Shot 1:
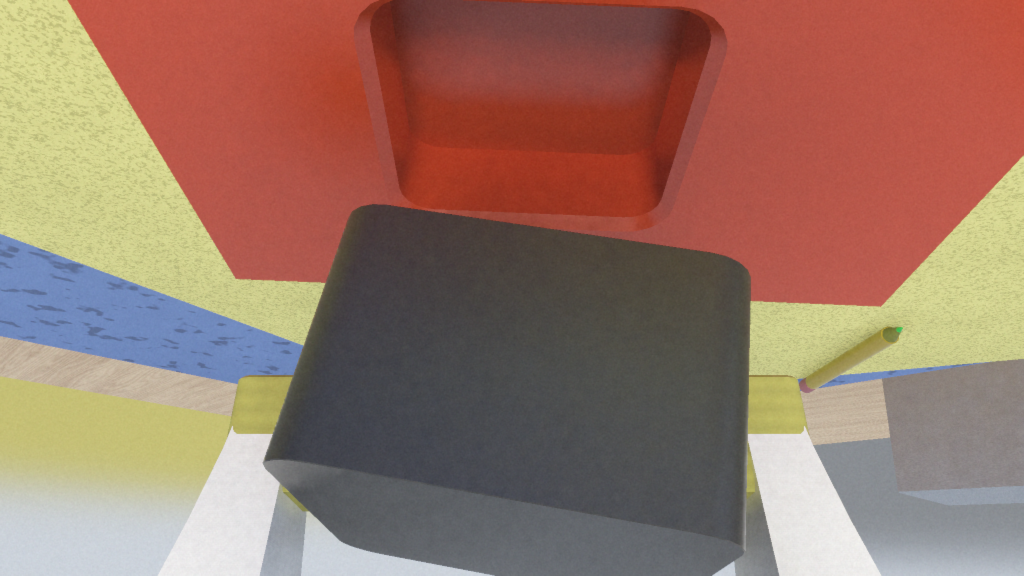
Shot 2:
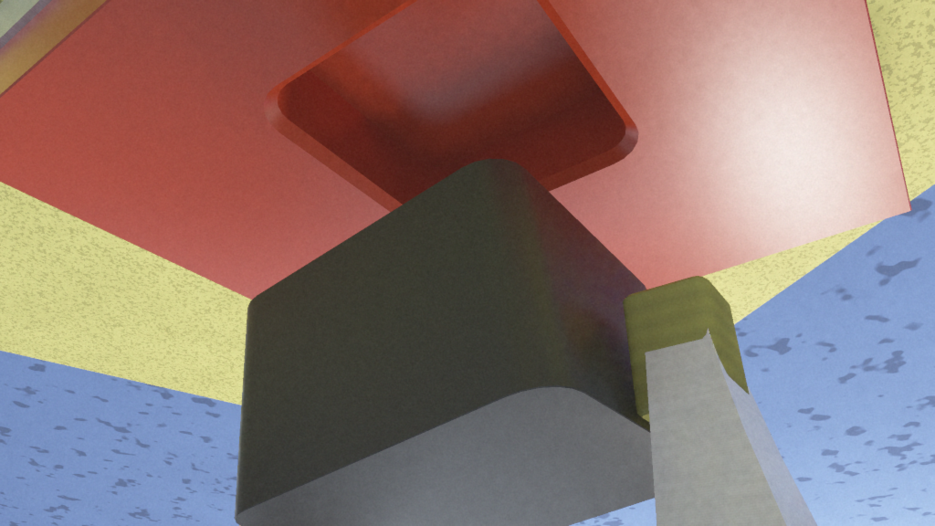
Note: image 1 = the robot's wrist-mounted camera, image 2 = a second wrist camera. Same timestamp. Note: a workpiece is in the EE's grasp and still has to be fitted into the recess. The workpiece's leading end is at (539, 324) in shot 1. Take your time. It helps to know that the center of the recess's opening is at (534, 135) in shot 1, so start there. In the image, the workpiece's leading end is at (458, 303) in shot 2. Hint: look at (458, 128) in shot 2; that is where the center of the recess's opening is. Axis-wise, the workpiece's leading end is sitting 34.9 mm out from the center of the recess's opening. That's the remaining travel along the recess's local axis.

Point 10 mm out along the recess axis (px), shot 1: (532, 184)
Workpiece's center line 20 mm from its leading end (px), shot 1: (514, 464)
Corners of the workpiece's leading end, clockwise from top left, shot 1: (339, 197), (763, 259), (678, 412), (396, 365)
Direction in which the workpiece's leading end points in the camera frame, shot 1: [0.18, -0.86, 0.49]
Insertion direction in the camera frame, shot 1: [0.04, -0.87, 0.50]
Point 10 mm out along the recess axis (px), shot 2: (459, 171)
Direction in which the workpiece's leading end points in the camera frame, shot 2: [-0.14, -0.80, 0.59]
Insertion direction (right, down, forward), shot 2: [-0.03, -0.85, 0.52]
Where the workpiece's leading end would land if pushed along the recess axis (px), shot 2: (453, 134)
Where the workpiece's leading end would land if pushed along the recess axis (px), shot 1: (544, 133)
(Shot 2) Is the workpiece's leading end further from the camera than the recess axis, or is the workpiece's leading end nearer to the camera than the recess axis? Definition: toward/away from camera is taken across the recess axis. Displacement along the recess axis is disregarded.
Further
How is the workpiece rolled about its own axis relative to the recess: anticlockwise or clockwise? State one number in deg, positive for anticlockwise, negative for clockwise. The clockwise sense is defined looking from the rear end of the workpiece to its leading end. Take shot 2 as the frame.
0.9
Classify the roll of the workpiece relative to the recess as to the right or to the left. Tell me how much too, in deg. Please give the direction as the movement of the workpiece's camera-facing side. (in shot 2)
Left, 0.9°
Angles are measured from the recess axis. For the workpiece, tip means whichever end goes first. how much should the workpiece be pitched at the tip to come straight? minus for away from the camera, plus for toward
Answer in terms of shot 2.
+4.8°
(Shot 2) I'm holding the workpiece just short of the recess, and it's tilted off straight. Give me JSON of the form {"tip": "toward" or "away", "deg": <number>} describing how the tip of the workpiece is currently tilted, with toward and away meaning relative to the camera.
{"tip": "away", "deg": 4.8}
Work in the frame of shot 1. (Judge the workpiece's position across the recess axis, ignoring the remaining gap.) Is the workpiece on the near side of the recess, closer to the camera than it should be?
Yes
